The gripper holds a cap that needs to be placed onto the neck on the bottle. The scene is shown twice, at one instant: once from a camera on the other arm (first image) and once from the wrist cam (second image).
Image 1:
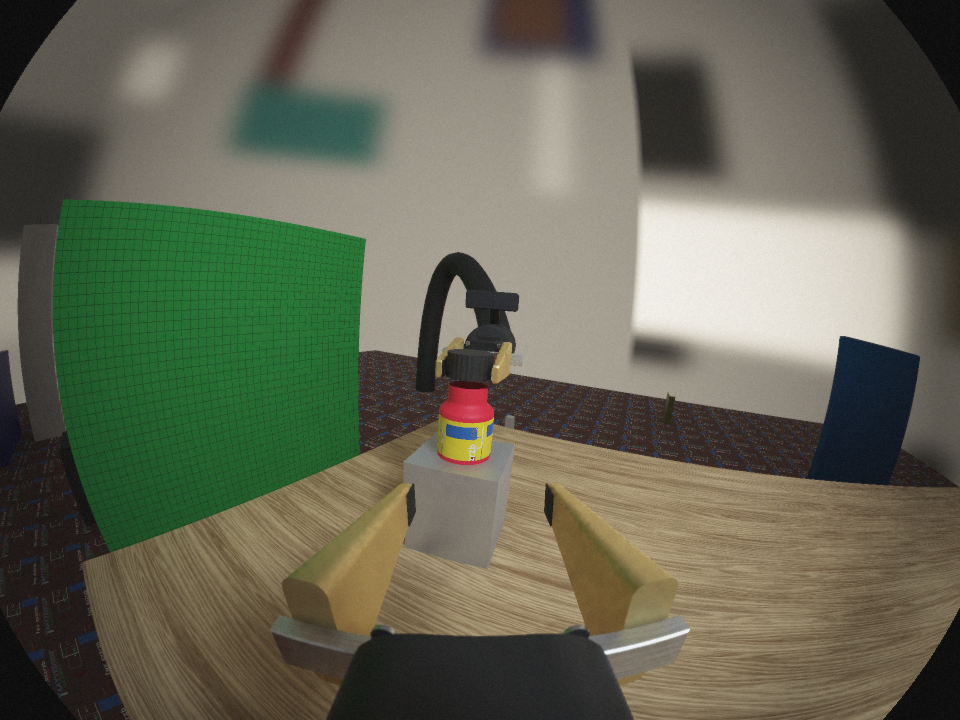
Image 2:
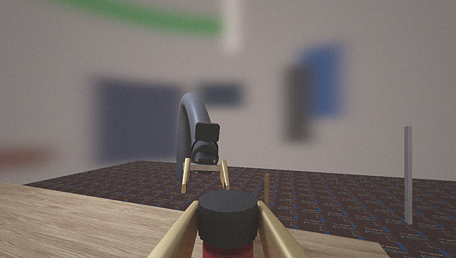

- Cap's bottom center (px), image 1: (469,376)
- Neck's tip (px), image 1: (468,385)
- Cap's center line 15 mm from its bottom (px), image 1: (470,359)
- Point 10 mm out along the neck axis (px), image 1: (469,373)
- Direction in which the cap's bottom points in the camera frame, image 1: [-0.08, 0.98, 0.16]
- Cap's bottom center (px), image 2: (227,230)
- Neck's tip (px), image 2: (227,241)
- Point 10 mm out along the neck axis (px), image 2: (227,226)
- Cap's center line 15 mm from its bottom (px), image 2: (227,207)
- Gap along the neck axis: 7.5 mm
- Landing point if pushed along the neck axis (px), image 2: (227,241)
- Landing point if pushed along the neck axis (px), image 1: (468,385)
